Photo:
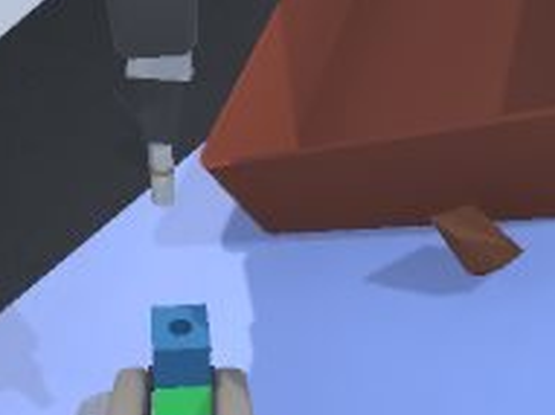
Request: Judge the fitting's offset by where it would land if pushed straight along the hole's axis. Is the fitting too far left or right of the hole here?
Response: left

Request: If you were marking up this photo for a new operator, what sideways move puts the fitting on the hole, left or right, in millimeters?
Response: Right, 3.2 mm

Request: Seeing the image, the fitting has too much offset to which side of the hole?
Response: The left

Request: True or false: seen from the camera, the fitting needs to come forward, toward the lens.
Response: True

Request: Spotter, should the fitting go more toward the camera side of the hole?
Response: Yes

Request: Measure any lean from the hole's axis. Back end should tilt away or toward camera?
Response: toward
